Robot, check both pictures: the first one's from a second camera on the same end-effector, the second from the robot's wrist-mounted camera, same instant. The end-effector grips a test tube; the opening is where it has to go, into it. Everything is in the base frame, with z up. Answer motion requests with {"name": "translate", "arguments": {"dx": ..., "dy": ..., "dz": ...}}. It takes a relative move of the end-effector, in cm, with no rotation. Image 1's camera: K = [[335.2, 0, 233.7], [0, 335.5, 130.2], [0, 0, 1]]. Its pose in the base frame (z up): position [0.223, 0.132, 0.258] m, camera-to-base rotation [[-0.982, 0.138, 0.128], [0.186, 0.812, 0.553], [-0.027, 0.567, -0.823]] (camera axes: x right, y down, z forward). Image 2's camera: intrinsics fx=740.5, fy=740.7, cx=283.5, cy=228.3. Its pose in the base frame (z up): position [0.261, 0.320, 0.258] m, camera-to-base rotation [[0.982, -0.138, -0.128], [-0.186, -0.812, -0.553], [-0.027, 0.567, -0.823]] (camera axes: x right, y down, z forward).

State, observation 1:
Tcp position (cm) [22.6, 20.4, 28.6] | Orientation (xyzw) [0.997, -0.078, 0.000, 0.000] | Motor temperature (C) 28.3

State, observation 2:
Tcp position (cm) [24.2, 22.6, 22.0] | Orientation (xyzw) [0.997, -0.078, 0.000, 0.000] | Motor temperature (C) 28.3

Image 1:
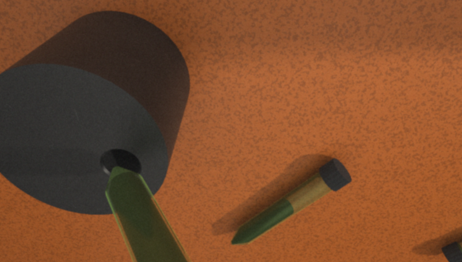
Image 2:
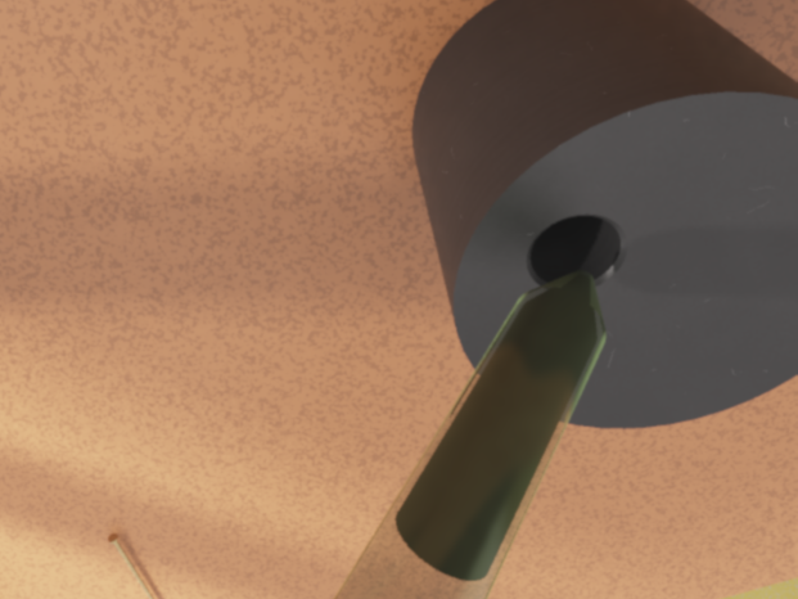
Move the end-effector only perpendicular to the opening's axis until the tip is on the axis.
{"name": "translate", "arguments": {"dx": 0.0, "dy": 0.2, "dz": 0.0}}
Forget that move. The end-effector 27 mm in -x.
{"name": "translate", "arguments": {"dx": -2.7, "dy": 0.0, "dz": 0.0}}
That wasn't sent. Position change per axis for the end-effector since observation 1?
[1.6, 2.2, -6.6]
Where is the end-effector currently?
[24.2, 22.6, 22.0]
